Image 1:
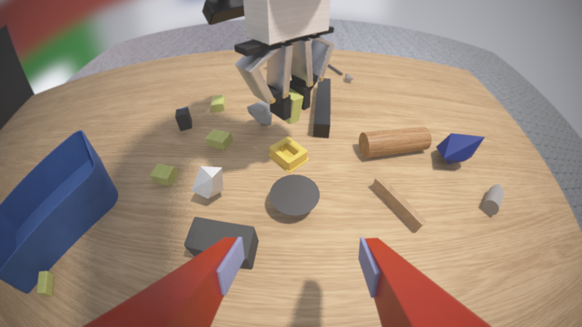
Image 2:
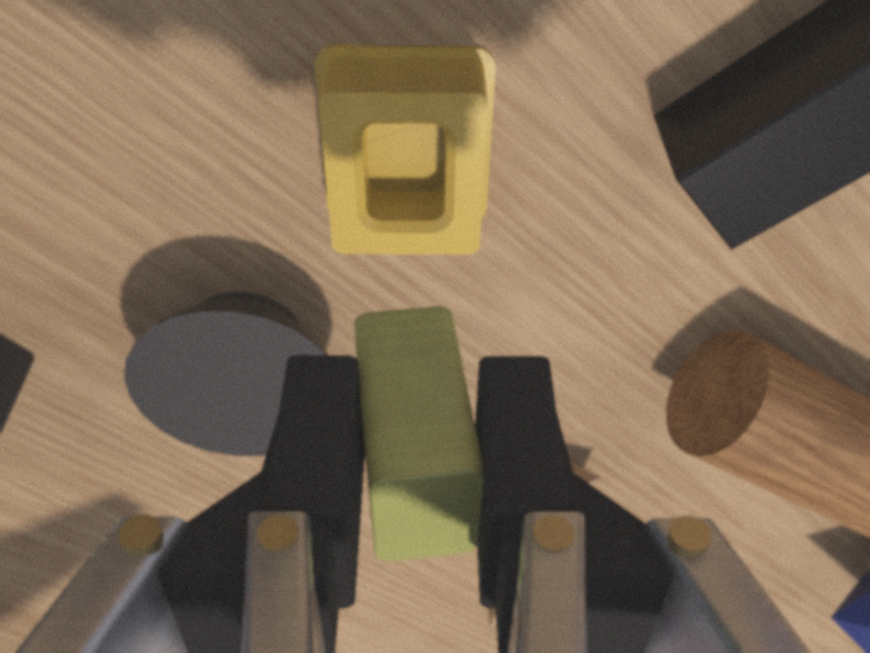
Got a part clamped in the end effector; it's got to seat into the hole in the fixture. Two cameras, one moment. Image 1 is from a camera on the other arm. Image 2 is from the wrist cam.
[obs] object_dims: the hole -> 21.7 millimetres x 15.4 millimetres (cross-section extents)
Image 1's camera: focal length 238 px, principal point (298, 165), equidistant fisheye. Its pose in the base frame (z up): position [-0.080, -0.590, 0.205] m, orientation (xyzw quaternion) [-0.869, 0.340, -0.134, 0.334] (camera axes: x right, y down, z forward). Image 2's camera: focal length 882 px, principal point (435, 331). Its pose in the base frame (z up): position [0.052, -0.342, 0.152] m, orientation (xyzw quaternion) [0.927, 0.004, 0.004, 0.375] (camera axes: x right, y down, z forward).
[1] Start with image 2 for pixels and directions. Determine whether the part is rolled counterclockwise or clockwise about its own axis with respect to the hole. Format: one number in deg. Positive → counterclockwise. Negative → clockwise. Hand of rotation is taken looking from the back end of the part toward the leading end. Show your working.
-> Across its leading end, its midline runs from (356, 359) to (451, 350)
Matched to the hole, that would run from (356, 359) to (451, 350)
So it's rolled about 0°
Answer: 0

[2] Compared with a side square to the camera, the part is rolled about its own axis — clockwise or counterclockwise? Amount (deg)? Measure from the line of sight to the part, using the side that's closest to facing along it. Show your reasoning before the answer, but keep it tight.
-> Across its leading end, its midline runs from (356, 359) to (451, 350)
Square to the camera, that would run from (356, 361) to (451, 348)
So it's rolled about 5° clockwise
Answer: Clockwise, 5°

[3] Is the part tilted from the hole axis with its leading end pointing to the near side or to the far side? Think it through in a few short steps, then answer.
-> Leading end at (404, 354)
20 mm back along its center line: (419, 465)
If it were straight, that would be at (401, 461)
The difference has a component of 5.4 px to the far side
At about 4.54 px/mm, that's 5.4 / 4.54 = 1.2 mm
Its back end leans asin(1.2 / 20) = 3° that way, so its leading end points to the near side
Answer: Near side

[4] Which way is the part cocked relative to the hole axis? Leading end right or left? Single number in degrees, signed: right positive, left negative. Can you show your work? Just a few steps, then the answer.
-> Leading end at (404, 354)
20 mm back along its center line: (419, 465)
If it were straight, that would be at (401, 461)
The difference has a component of 19.1 px right
At about 7.4 px/mm, that's 19.1 / 7.4 = 2.6 mm
Its back end leans asin(2.6 / 20) = 7° that way, so its leading end points left
Answer: -7

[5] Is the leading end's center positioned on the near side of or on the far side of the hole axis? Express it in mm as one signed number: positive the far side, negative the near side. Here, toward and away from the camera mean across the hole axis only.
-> 0.7

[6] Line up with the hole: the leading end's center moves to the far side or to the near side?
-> Near side
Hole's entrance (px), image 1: (288, 149)
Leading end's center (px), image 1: (288, 117)
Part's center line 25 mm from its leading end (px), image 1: (291, 96)
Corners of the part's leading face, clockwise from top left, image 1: (276, 115), (287, 111), (300, 120), (289, 124)
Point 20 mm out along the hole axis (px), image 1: (287, 136)
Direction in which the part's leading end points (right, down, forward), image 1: [-0.14, 0.69, 0.71]
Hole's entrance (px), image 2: (404, 179)
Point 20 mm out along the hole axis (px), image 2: (402, 246)
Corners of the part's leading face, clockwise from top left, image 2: (352, 311), (453, 303), (449, 392), (359, 401)
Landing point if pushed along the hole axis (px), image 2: (409, 182)
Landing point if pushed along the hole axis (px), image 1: (289, 149)
